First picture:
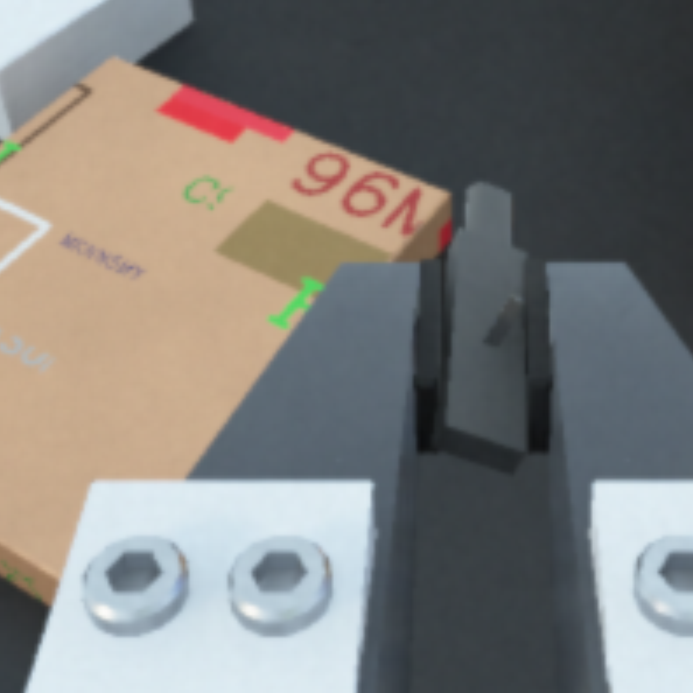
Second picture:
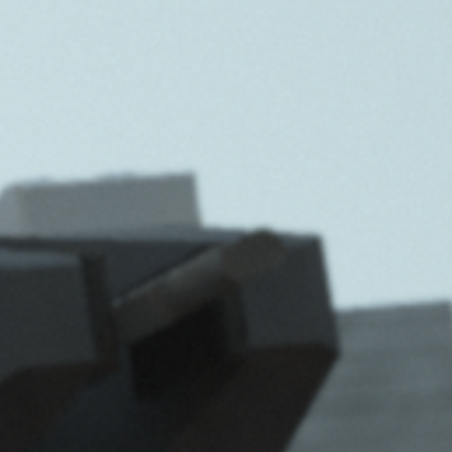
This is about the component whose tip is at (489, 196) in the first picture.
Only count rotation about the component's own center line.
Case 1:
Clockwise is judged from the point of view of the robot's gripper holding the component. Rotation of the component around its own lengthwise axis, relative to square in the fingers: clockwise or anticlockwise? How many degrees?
24° clockwise
